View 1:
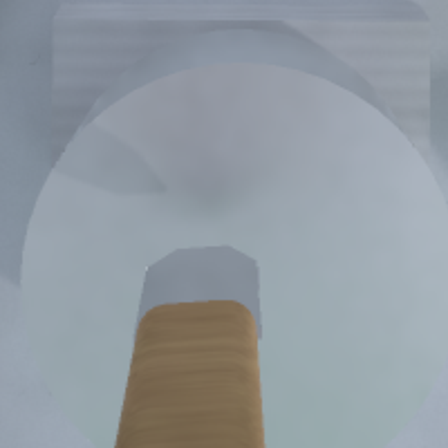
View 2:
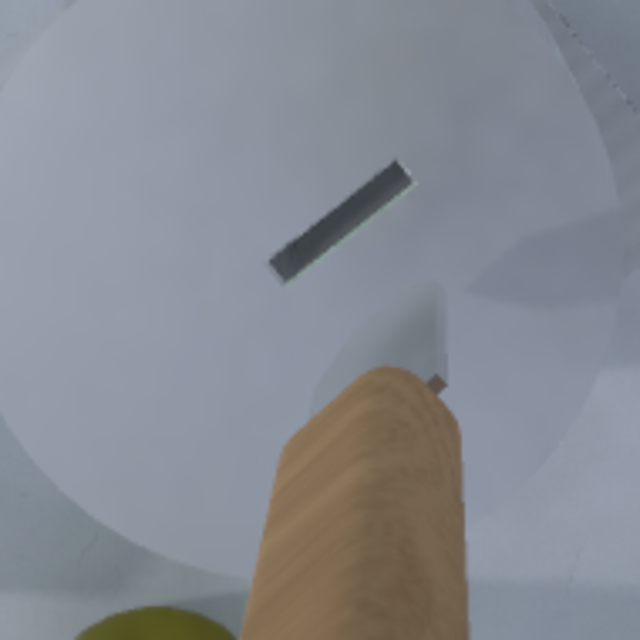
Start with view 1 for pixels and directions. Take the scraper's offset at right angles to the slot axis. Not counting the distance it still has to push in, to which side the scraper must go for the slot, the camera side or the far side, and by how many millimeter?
To the far side, 10.8 mm.
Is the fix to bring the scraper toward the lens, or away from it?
Away from the lens, 10.8 mm.
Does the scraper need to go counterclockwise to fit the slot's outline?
No
